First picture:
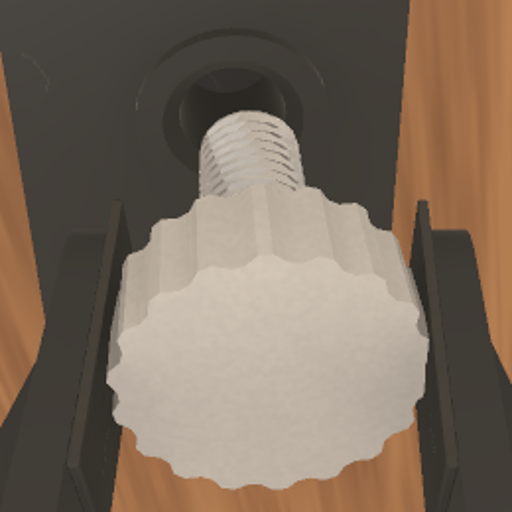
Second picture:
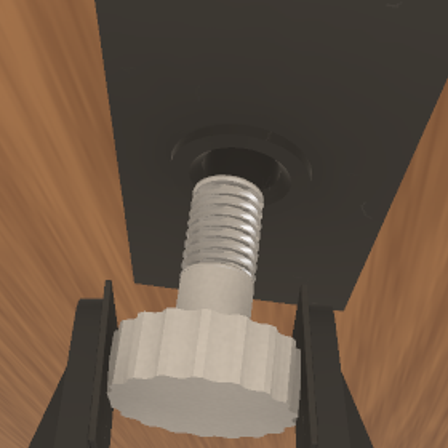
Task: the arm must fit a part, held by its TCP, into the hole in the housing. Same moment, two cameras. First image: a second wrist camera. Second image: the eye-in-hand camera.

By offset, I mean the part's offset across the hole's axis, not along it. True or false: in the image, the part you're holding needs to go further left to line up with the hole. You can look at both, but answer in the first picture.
True

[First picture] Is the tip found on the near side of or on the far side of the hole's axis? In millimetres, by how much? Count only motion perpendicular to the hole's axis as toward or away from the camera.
far side, 1.6 mm

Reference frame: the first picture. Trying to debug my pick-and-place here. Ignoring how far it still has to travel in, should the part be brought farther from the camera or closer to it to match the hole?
Closer

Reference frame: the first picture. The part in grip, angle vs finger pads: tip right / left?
left
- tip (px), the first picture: [248, 150]
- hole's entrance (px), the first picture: [233, 123]
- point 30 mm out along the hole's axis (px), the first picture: [251, 284]
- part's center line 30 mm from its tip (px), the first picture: [267, 324]
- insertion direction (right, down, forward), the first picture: [-0.11, -0.53, 0.84]
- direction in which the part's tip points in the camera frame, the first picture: [-0.10, -0.53, 0.84]
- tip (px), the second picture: [228, 194]
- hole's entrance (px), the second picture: [240, 179]
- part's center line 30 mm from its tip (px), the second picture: [206, 364]
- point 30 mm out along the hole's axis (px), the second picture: [217, 343]
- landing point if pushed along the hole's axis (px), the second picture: [231, 173]
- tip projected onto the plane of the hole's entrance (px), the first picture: [246, 132]

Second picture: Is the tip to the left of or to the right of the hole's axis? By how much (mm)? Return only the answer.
left, 1.5 mm

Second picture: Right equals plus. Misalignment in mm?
-1.5 mm
